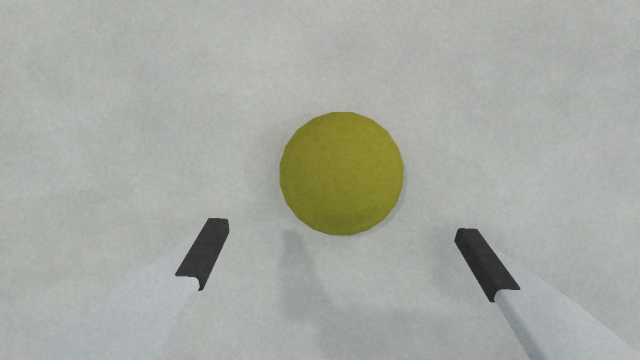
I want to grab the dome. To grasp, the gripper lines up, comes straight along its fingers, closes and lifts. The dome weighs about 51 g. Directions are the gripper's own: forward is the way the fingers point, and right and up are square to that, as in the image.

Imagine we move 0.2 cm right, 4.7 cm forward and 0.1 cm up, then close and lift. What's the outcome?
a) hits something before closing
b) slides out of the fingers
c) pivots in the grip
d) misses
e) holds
e

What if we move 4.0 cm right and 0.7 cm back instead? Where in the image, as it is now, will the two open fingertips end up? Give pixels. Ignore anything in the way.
(330, 241) and (568, 250)

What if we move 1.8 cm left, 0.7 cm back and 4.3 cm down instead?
(193, 313) and (396, 321)

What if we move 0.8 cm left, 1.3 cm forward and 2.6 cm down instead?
(225, 253) and (414, 261)

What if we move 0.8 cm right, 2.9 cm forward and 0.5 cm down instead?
(264, 199) and (446, 207)
